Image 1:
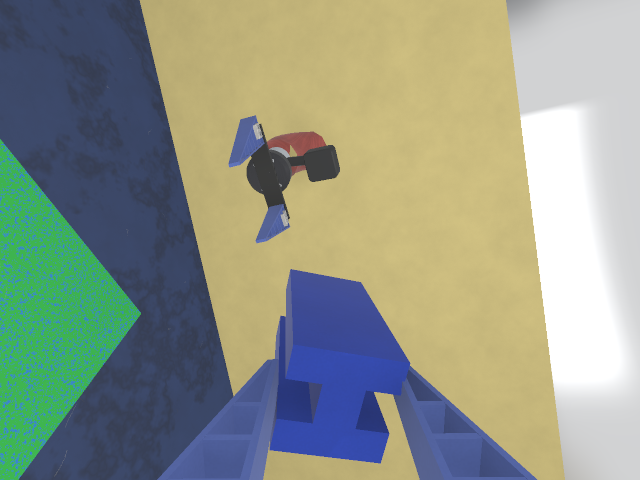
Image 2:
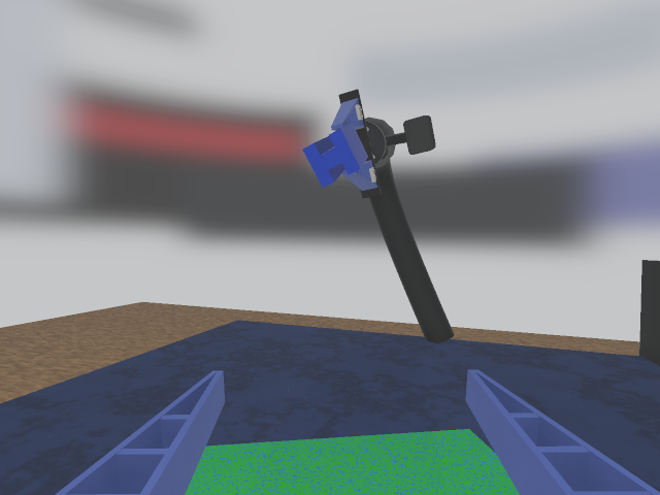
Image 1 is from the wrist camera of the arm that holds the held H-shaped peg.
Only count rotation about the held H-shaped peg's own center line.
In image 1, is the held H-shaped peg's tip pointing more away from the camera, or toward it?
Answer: away
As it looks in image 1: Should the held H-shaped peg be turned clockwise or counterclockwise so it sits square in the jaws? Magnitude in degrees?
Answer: counterclockwise, 13°
